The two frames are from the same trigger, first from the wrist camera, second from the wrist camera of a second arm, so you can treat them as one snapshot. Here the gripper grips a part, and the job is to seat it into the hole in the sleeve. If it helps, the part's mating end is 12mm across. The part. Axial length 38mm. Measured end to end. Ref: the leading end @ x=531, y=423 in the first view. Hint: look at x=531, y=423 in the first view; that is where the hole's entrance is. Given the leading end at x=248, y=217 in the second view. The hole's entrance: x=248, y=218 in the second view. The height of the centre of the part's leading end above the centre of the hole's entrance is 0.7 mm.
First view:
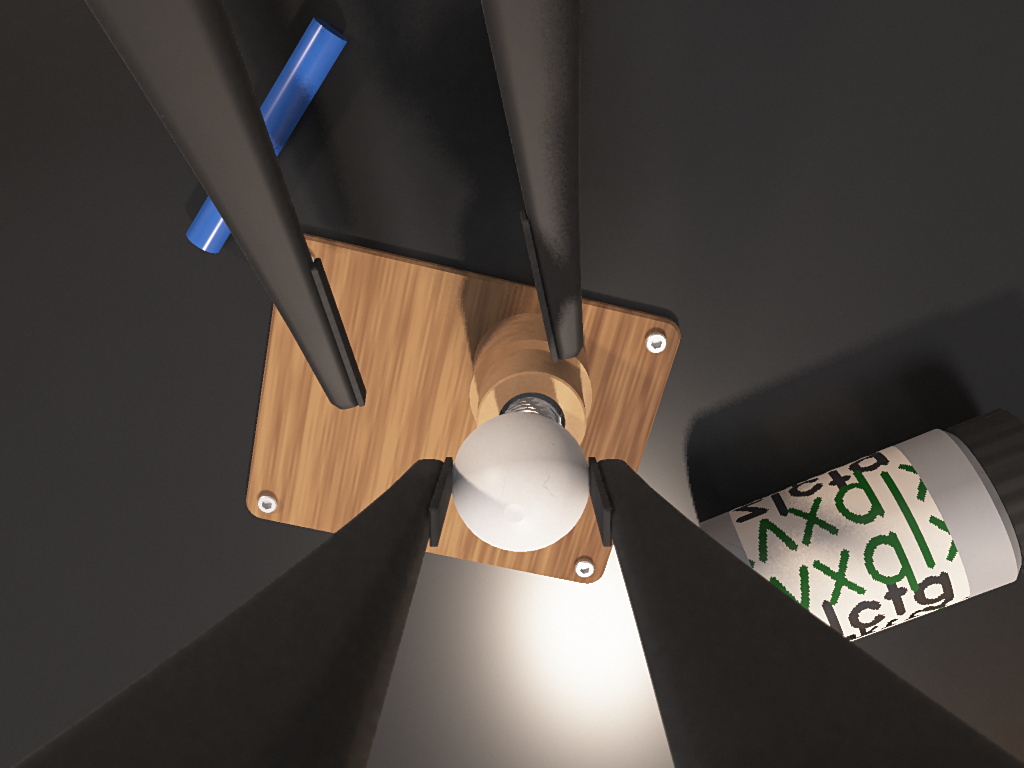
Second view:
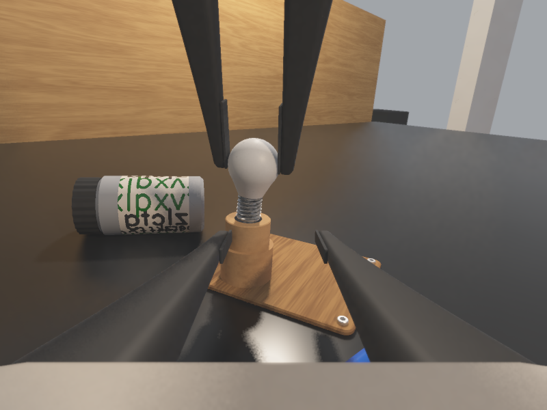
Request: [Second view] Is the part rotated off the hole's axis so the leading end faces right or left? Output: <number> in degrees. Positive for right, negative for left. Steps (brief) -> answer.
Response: Leading end at x=248, y=217
30 mm back along its center line: x=254, y=156
If it were straight, that would be at x=250, y=155
The difference has a component of 4.4 px right
At about 2.22 px/mm, that's 4.4 / 2.22 = 2.0 mm
Its rear end leans asin(2.0 / 30) = 4° that way, so its leading end points left
=> -4
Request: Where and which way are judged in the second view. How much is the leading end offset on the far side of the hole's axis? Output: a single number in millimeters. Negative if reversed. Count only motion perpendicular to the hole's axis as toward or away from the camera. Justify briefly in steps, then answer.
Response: The second view: leading end at x=248, y=217, hole at x=248, y=218
The first view: leading end at x=531, y=423, hole at x=531, y=423
Let g be the gap along the axis, d the offset away from the second view's camera, and s the offset to the right in the second view
s ≈ -0.1 mm
In the second view it looks 0.6 mm out along the axis: 0.94 g + 0.35 d = 0.6
In the first view it looks 0.1 mm out along the axis: 0.42 g + 0.88 d + 0.22 s = 0.1
Solving: g = 0.7 mm, d = -0.2 mm
=> -0.2
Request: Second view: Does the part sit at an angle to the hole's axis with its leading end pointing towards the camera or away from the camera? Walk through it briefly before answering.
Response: If it were straight, the part would be seen about 70° from end-on
It's seen about 65° from end-on
Its rear end leans 70 - 65 = 5° towards the camera, so its leading end points away from the camera
=> Away
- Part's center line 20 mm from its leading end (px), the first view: x=523, y=465
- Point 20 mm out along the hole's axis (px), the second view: x=249, y=178
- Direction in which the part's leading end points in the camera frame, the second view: [-0.13, 0.92, 0.38]
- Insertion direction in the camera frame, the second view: [-0.06, 0.95, 0.31]
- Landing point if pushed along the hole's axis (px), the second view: x=248, y=218
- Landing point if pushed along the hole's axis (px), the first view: x=531, y=422
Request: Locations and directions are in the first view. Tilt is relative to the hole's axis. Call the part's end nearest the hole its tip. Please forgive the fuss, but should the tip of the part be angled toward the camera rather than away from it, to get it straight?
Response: Yes
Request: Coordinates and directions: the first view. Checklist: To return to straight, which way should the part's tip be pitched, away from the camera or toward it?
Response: The tip should be pitched 3° toward the camera.
